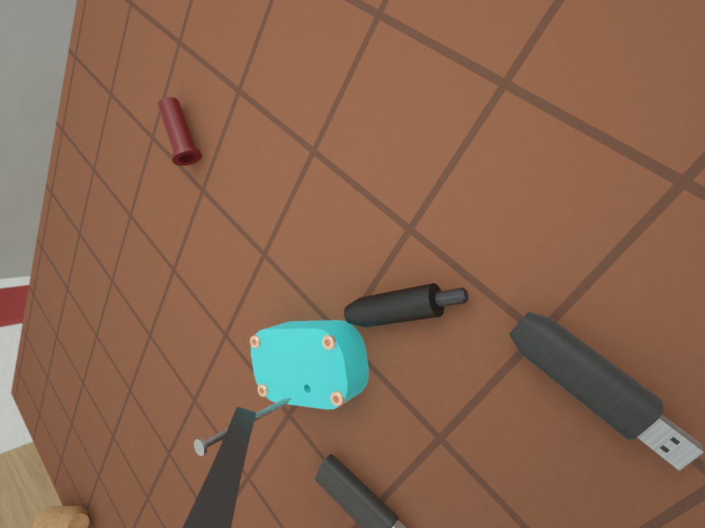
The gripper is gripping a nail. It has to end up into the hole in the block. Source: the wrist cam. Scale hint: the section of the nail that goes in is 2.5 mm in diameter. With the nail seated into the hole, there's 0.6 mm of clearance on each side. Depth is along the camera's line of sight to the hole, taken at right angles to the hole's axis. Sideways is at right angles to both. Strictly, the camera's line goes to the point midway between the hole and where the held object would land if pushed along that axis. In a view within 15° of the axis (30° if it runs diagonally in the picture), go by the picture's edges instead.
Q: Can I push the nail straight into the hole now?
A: Yes. It's lined up and straight, so guide it straight in.

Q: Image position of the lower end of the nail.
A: (291, 398)

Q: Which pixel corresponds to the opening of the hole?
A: (307, 388)

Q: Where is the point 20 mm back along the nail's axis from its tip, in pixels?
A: (252, 418)

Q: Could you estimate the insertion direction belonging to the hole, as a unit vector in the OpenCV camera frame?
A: [0.57, -0.11, 0.81]

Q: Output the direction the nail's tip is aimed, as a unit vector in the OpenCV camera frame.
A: [0.58, -0.11, 0.81]

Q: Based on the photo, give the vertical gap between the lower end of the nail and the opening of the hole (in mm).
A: 10

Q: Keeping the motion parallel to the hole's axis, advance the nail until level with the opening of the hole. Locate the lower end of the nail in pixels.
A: (307, 389)
